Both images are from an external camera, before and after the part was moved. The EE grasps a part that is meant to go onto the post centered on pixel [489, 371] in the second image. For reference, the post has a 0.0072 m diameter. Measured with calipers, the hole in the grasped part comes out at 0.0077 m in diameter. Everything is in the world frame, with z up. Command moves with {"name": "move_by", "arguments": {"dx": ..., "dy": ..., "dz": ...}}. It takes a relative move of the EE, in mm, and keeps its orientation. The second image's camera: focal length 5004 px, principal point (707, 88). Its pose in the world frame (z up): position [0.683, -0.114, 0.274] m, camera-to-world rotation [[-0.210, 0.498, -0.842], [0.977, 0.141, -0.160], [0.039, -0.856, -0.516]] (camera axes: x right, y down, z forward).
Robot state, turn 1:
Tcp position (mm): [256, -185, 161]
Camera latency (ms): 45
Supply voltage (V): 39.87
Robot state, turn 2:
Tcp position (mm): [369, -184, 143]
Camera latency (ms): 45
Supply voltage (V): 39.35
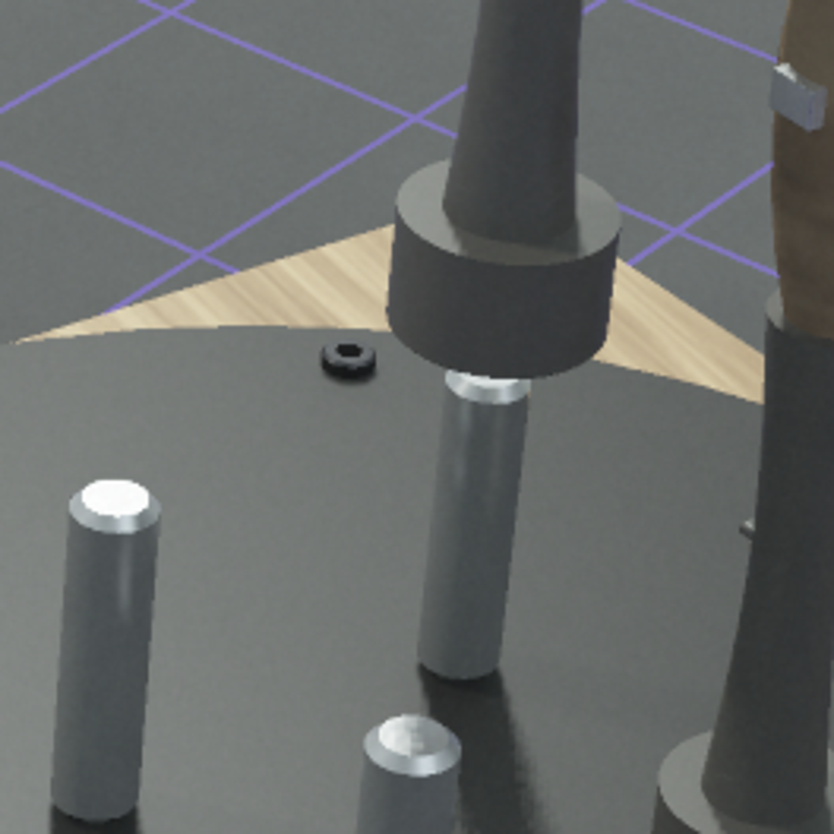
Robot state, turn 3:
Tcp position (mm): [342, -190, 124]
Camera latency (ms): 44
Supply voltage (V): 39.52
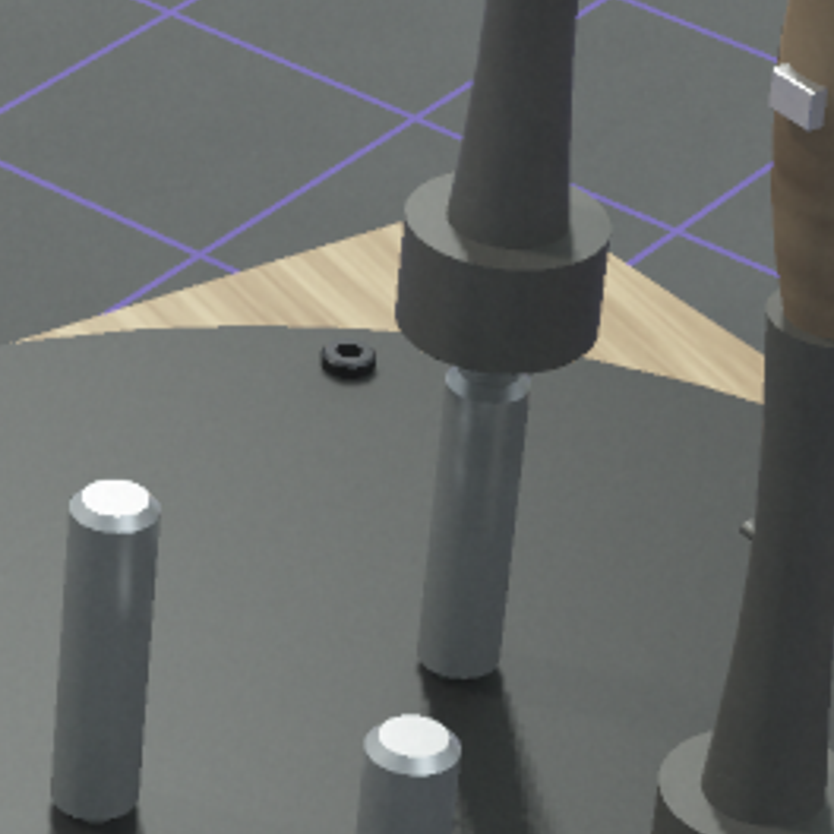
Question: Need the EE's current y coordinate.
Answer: -190

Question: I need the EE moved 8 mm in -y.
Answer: {"name": "move_by", "arguments": {"dx": 0, "dy": -8, "dz": 0}}

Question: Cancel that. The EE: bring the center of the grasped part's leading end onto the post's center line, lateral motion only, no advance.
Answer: {"name": "move_by", "arguments": {"dx": 0, "dy": 0, "dz": 0}}
